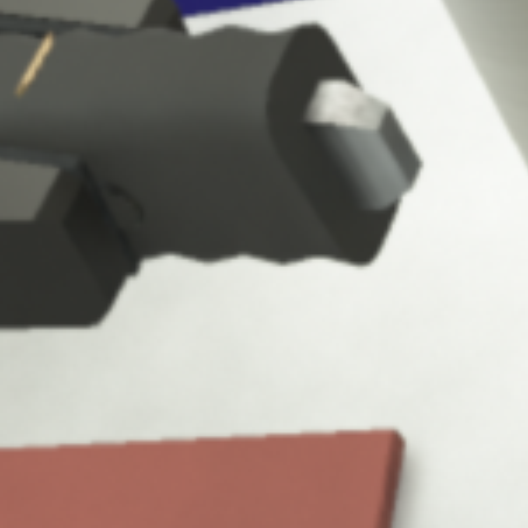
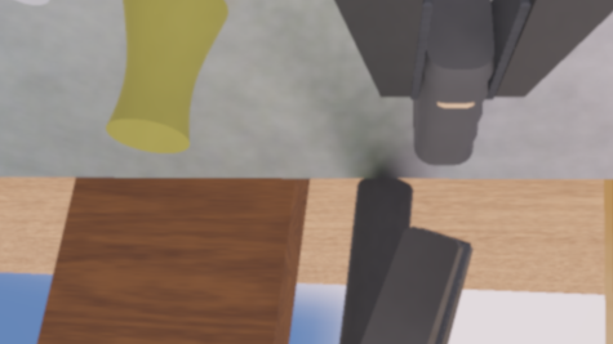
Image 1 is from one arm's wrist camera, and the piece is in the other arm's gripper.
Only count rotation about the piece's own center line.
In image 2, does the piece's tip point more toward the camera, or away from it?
Away
